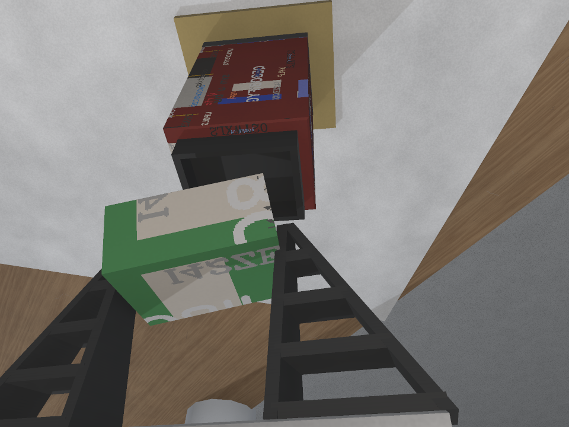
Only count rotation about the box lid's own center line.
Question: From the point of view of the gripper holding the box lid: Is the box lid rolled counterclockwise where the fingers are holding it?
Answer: No

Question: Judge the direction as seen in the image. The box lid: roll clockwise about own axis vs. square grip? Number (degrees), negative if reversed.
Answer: 14

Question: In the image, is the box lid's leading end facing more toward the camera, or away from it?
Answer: Away

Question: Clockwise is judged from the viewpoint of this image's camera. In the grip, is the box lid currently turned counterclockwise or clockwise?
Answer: Clockwise

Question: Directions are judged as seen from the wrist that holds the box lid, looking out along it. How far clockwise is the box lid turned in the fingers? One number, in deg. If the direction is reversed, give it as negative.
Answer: 14
